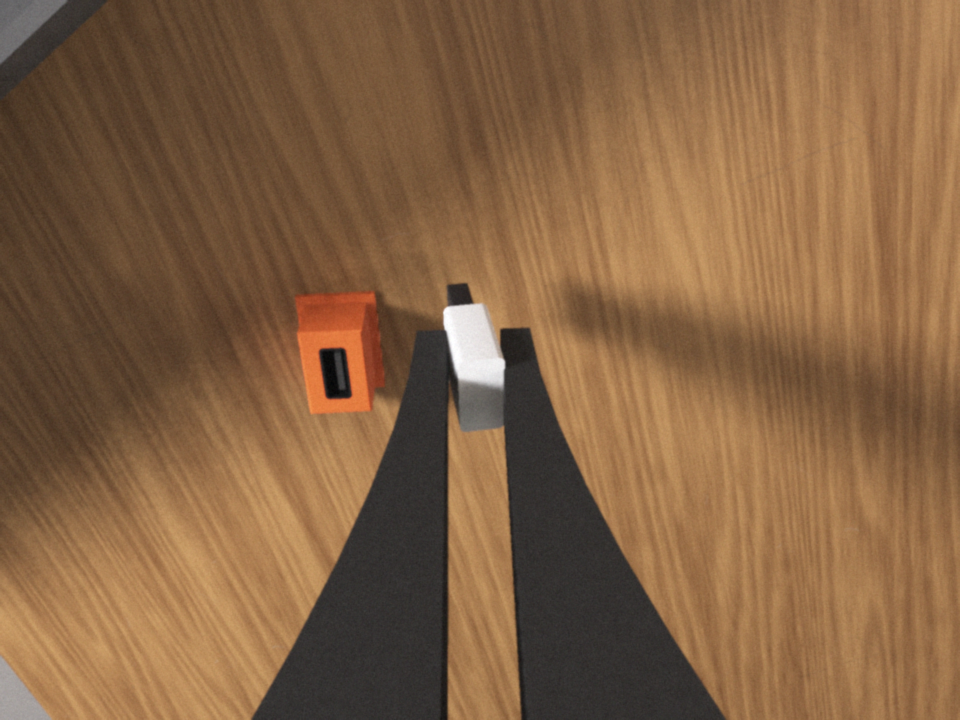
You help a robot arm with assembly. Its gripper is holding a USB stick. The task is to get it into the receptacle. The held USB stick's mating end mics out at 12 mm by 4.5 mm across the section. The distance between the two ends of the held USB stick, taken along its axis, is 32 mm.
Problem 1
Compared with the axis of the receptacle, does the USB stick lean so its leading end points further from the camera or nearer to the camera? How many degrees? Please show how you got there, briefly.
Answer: Leading end at [457, 307]
30 mm back along its center line: [480, 390]
If it were straight, that would be at [459, 385]
The difference has a component of 3.3 px further from the camera
At about 4.49 px/mm, that's 3.3 / 4.49 = 0.7 mm
Its rear end leans asin(0.7 / 30) = 1° that way, so its leading end points nearer to the camera
=> 1° nearer
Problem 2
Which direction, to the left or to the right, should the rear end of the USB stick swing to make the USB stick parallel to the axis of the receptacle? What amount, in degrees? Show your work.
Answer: Leading end at [457, 307]
30 mm back along its center line: [480, 390]
If it were straight, that would be at [459, 385]
The difference has a component of 21.9 px to the right
At about 5.36 px/mm, that's 21.9 / 5.36 = 4.1 mm
Its rear end leans asin(4.1 / 30) = 8° that way, so its leading end points to the left
=> 8° left
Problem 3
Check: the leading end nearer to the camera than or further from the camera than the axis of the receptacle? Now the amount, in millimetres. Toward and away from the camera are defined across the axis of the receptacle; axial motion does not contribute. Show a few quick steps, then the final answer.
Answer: Leading end at [457, 307], receptacle at [335, 373]
Gap along the axis ≈ 0.7 mm
Pushed straight in, it lands at [457, 306]
Its miss has a component of 79.2 px nearer to the camera
Scale that way ≈ 3.94 px/mm
Offset = 79.2 / 3.94 = 20.1 mm
=> 20.1 mm nearer
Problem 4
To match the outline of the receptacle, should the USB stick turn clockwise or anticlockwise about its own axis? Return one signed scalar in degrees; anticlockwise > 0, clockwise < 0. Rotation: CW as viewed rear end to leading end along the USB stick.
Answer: 1
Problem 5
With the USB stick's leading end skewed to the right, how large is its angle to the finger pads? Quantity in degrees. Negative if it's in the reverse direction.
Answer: -8
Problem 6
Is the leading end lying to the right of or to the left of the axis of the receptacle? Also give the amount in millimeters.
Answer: 24.9 mm right
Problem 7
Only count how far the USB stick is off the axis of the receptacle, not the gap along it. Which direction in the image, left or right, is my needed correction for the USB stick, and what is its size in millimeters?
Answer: Left, 24.9 mm
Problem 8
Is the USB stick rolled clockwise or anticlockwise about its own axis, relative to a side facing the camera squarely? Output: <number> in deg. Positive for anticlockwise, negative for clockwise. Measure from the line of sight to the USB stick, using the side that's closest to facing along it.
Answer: -11
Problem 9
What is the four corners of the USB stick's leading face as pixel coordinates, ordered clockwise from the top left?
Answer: [446, 284], [467, 282], [469, 330], [448, 332]
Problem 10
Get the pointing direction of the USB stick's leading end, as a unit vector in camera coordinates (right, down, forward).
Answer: [-0.16, -0.56, 0.81]
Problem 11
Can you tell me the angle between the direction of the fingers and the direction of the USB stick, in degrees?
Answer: 8
